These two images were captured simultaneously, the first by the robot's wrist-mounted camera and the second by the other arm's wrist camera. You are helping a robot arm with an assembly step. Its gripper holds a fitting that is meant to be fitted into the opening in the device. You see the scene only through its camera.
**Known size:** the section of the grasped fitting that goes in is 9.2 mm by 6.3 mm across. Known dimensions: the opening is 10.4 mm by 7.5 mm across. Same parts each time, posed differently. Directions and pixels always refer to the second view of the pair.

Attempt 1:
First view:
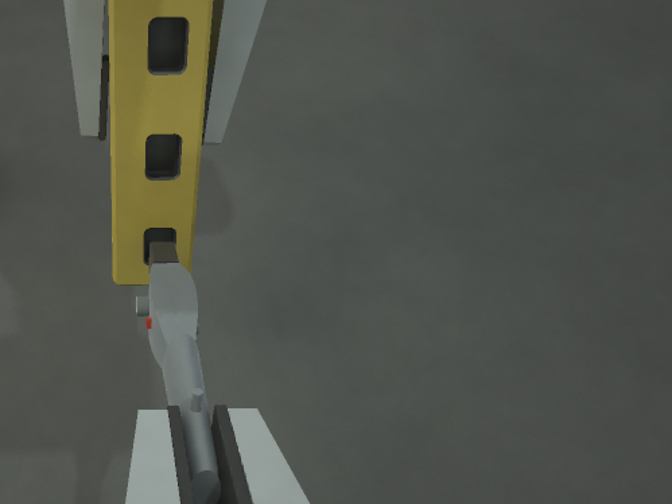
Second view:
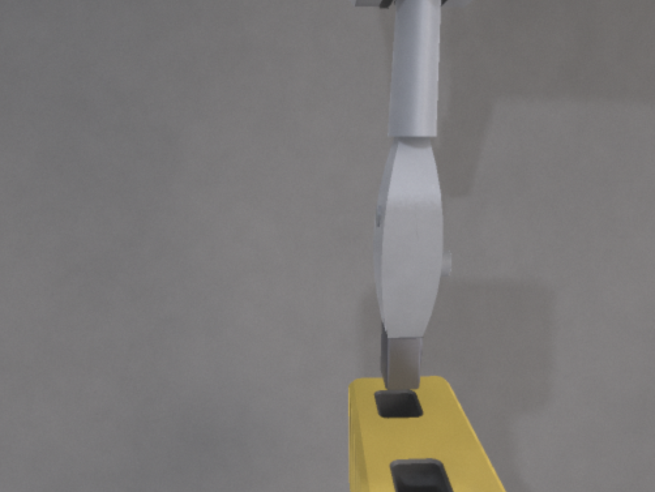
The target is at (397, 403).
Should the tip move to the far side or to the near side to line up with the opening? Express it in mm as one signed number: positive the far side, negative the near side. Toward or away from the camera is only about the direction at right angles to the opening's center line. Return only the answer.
0.0
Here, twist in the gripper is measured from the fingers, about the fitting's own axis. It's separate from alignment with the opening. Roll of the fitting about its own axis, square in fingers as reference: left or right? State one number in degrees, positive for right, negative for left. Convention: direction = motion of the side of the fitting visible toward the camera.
0

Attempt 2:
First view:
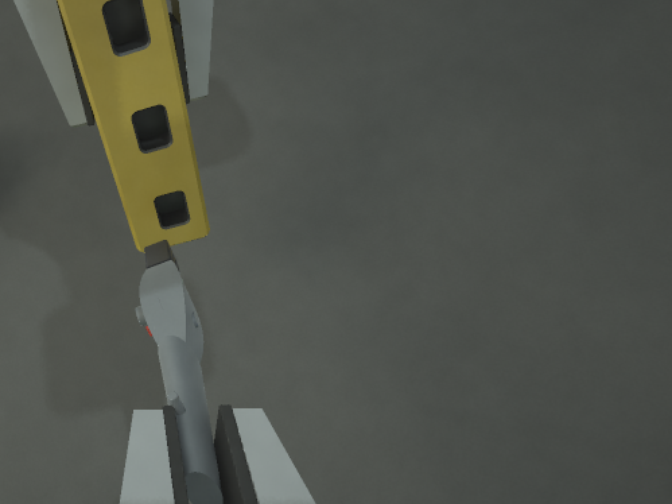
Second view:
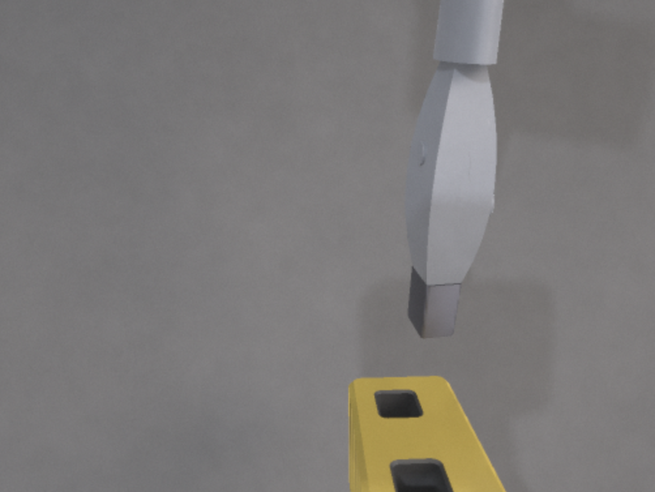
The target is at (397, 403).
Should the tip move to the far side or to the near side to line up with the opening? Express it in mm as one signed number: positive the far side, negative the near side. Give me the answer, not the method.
-3.8
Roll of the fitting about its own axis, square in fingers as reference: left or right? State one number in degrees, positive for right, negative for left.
23

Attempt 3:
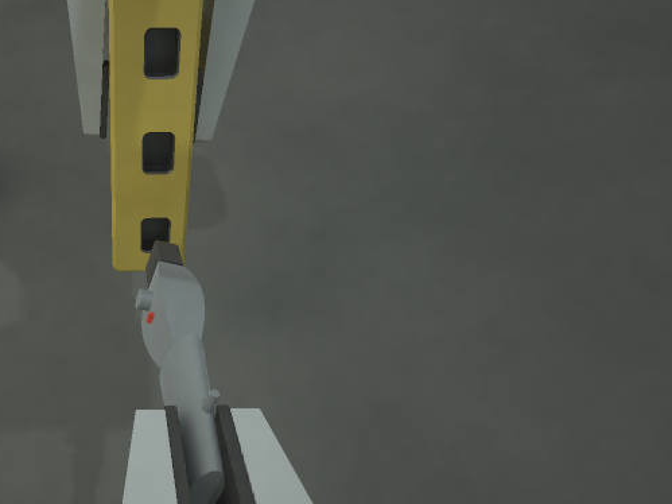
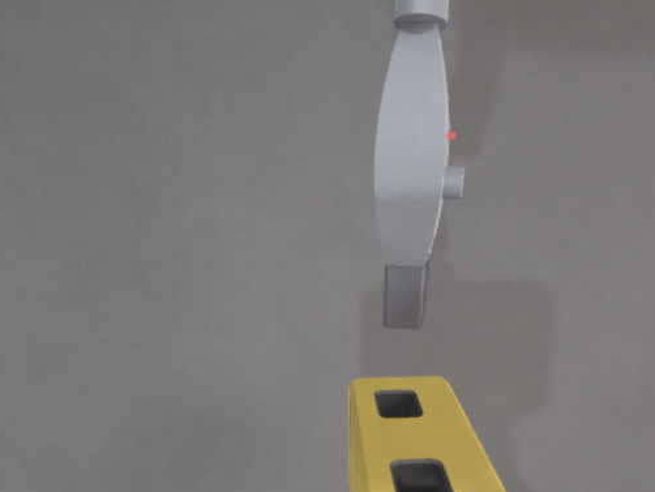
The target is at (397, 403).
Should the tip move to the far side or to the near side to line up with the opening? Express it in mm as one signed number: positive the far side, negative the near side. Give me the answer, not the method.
3.4
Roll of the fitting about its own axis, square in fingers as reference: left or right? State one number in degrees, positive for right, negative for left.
-16

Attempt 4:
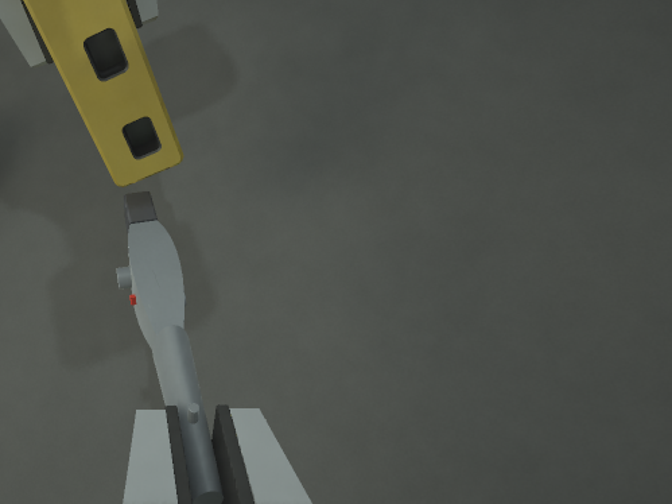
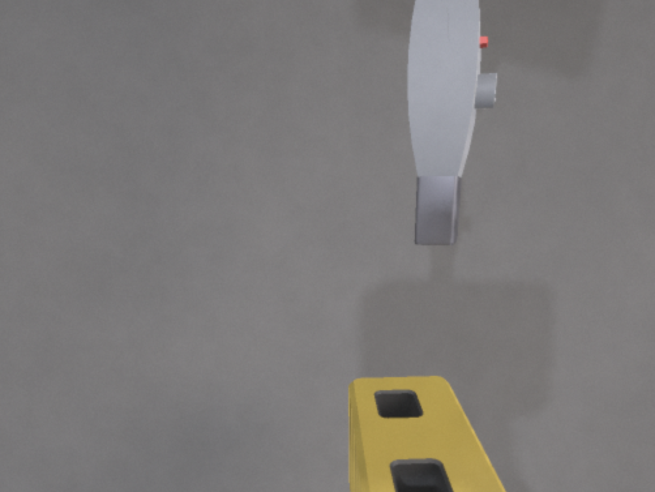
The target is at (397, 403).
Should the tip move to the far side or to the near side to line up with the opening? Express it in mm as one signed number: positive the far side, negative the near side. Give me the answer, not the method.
-1.6
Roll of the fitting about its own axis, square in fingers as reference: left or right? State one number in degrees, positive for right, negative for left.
4

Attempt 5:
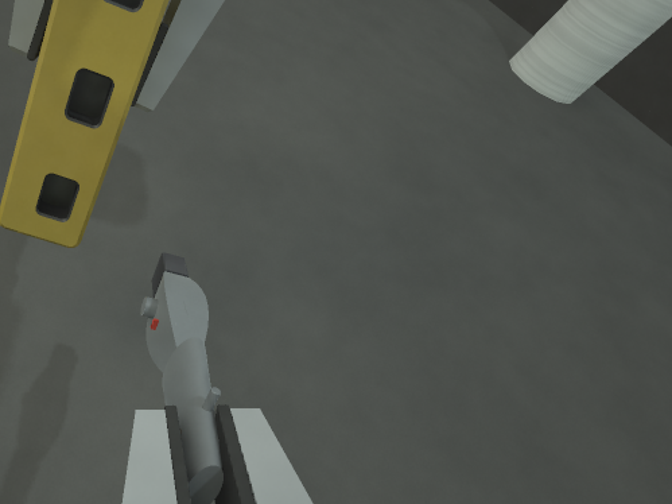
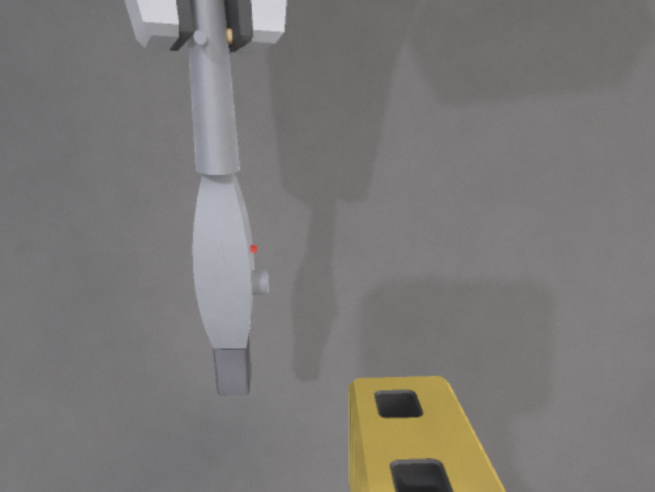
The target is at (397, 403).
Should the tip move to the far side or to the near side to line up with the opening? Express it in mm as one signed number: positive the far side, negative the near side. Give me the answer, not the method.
-10.1
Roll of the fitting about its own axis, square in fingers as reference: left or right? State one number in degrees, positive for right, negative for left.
-17

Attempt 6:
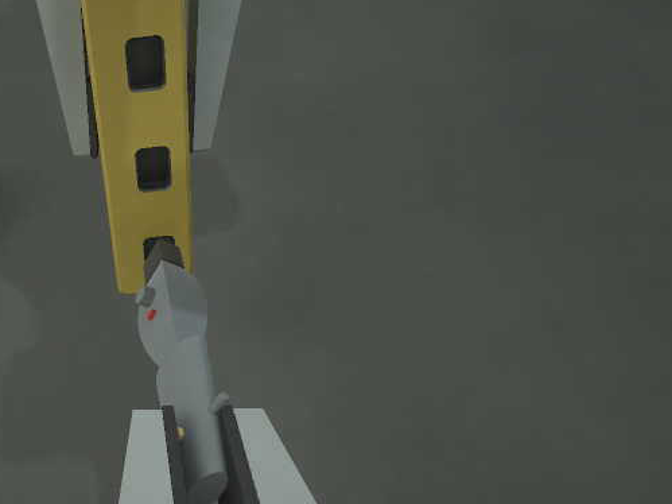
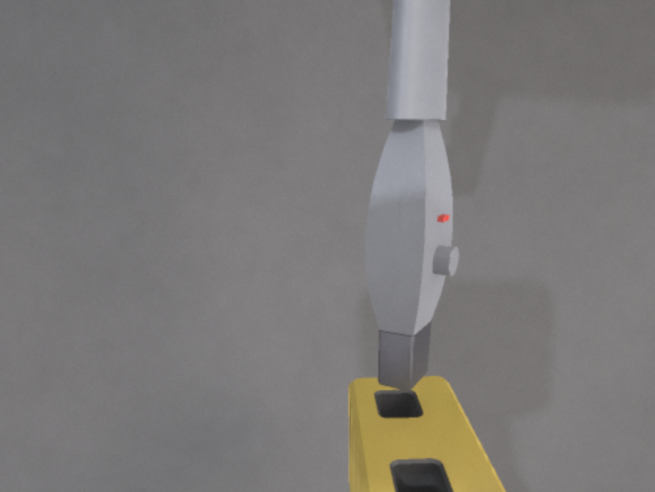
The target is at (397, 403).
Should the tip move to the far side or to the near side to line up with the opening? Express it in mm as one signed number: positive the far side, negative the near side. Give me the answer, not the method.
3.7
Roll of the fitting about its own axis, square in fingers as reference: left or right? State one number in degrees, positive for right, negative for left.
-26
